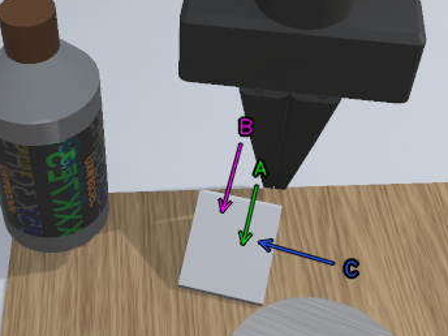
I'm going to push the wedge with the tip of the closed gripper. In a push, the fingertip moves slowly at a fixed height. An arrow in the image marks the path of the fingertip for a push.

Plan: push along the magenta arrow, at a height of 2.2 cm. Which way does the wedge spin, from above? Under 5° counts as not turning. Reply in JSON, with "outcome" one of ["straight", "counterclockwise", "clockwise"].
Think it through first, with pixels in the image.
The push goes from [240, 144] to [222, 211].
In the image, it goes mostly down.
The center of mass is at [232, 240]. Projected to the push's height, it's at [233, 227].
The push's line passes left of the center of mass.
Pushing down, left of the center of mass, turns it counterclockwise.
Answer: {"outcome": "counterclockwise"}
